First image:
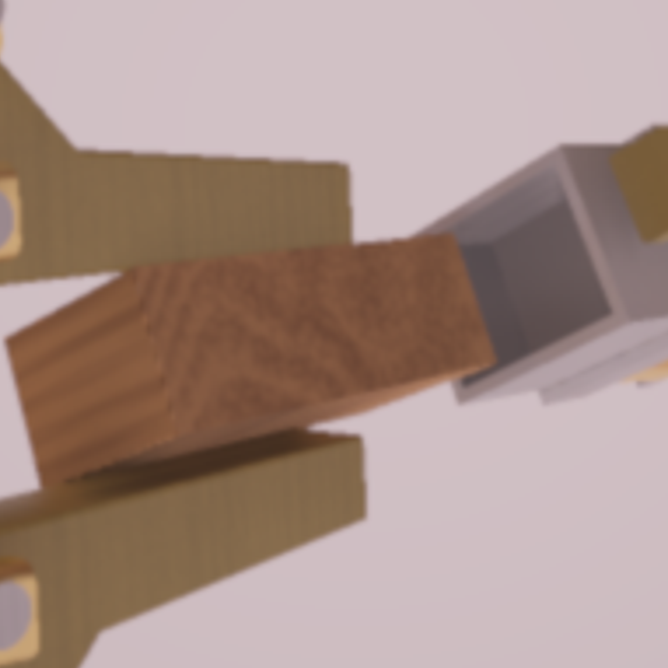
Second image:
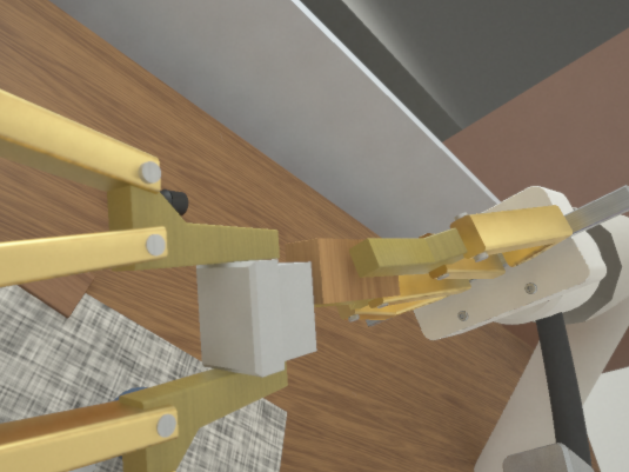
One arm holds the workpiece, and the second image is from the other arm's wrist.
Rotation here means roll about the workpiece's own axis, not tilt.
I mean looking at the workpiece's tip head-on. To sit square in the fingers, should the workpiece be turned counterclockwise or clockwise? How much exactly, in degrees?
Counterclockwise, 19°
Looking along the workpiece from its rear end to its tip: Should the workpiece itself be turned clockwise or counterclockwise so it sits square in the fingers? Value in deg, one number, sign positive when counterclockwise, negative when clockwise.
-19
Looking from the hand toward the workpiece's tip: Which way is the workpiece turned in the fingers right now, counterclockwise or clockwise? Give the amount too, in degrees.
Counterclockwise, 19°
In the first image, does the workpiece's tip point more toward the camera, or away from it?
Away
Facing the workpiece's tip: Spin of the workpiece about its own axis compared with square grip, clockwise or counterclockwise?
Clockwise
